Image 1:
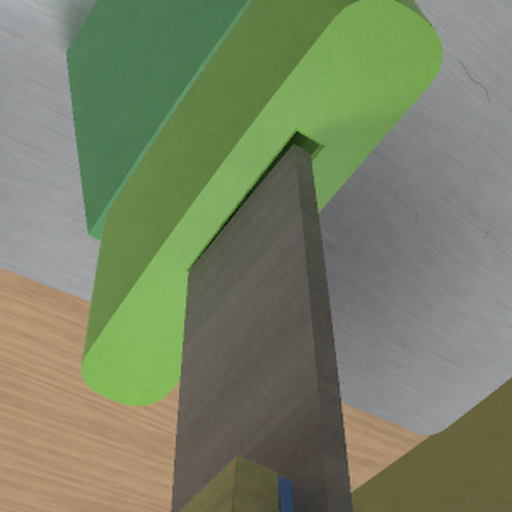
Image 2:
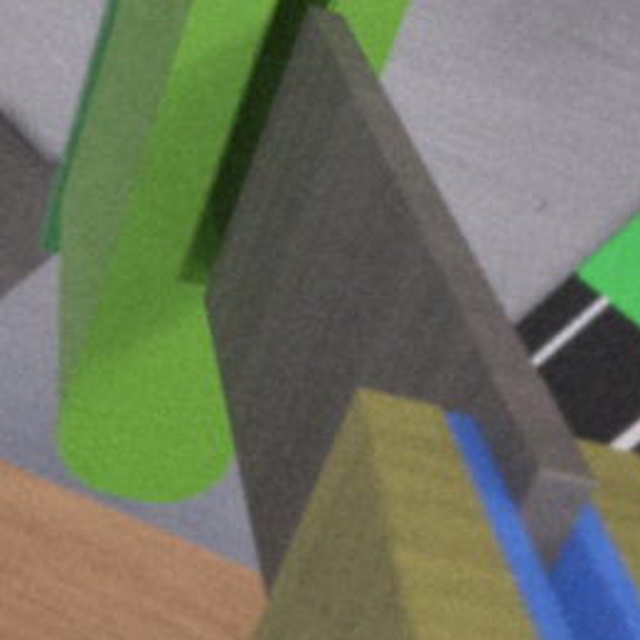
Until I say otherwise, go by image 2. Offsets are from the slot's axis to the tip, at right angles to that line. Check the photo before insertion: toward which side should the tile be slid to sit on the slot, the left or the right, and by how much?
The left, 1.2 mm
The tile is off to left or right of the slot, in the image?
Right
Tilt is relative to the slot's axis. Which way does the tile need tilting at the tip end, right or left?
Right
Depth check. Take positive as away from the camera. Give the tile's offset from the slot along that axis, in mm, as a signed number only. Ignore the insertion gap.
+0.6
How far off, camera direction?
0.6 mm too far from the camera.
